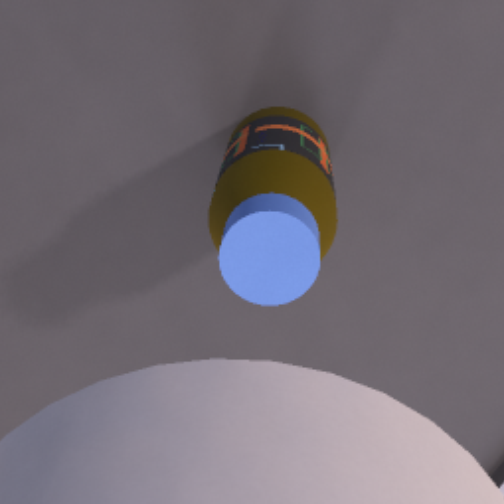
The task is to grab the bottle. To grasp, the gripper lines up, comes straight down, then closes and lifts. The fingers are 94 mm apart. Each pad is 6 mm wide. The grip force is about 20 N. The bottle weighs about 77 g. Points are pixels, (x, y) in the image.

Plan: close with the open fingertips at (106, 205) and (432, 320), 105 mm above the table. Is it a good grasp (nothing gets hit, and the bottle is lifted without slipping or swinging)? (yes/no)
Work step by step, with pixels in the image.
Way in: clear.
Between the pads: nothing. They close 4 mm short of it.
Answer: no
